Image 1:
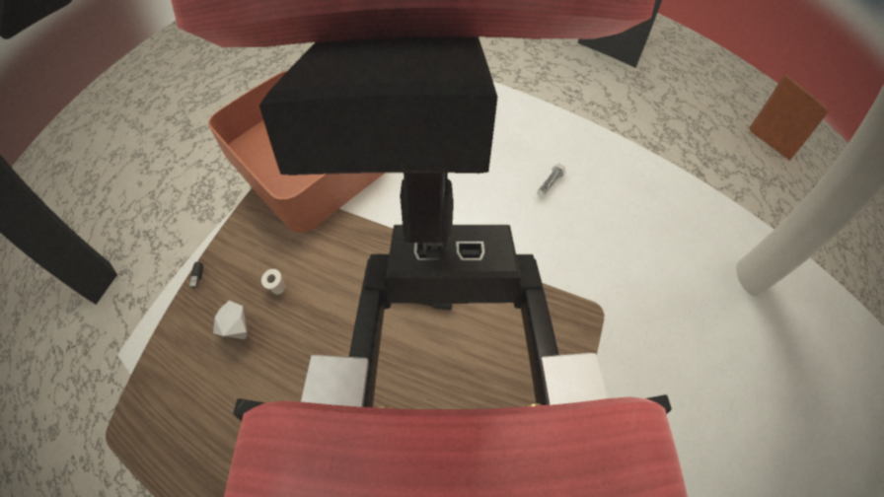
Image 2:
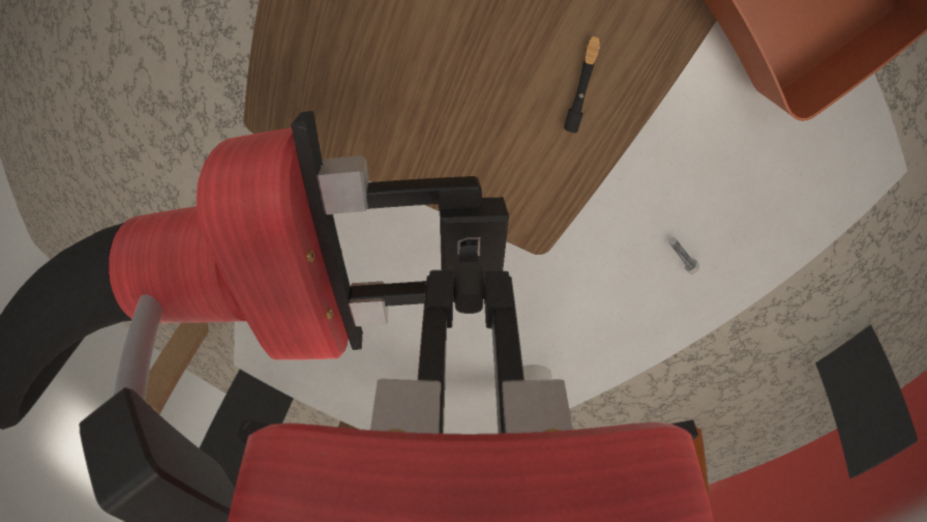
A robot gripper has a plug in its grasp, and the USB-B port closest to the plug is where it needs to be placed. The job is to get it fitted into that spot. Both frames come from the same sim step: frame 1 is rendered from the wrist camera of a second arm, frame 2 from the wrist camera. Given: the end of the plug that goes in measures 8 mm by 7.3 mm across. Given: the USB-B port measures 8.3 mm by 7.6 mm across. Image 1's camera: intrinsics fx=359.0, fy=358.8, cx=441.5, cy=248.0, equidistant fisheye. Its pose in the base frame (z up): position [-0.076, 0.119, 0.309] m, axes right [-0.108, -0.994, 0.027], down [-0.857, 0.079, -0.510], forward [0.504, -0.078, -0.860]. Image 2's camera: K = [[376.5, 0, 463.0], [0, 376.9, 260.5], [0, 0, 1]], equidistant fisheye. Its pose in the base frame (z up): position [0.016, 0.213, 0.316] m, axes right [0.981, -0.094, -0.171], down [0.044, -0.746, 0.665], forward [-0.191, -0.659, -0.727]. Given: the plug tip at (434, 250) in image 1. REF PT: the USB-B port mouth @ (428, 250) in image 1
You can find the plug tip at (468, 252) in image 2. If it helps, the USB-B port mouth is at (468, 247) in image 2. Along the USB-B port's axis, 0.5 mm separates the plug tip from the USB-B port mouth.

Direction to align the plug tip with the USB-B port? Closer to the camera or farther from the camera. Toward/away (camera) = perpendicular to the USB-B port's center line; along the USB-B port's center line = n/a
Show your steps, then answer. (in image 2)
Image 2: tip at (468, 252), USB-B port at (468, 247)
Image 1: tip at (434, 250), USB-B port at (428, 250)
Let g be the gap along the axis, d the offset away from image 2's camera, and s the offset to the right in image 2
s ≈ -0.5 mm
In image 2 it looks 2.1 mm out along the axis: 0.63 g + 0.77 d = 2.1
In image 1 it looks 2.3 mm across the axis (right is positive): 1.0 d - 0.08 s = 2.3
Solving: g = 0.6 mm, d = 2.3 mm
Final answer: closer
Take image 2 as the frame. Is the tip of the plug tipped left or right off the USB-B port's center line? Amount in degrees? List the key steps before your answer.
Tip at (468, 252)
20 mm back along its center line: (468, 286)
If it were straight, that would be at (473, 285)
The difference has a component of 4.3 px left
At about 2.63 px/mm, that's 4.3 / 2.63 = 1.6 mm
Its tail end leans asin(1.6 / 20) = 5° that way, so its tip points right
Final answer: right, 5 degrees
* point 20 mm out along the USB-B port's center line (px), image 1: (426, 206)
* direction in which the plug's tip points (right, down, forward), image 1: [-0.02, 0.65, 0.76]
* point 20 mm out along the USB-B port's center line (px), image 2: (473, 280)
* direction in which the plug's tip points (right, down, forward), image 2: [0.00, -0.67, 0.74]
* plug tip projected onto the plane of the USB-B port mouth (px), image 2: (468, 251)
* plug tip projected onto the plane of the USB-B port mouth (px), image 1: (434, 251)
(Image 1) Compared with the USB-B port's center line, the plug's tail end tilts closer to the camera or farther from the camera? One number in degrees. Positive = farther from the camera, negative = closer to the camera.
-5
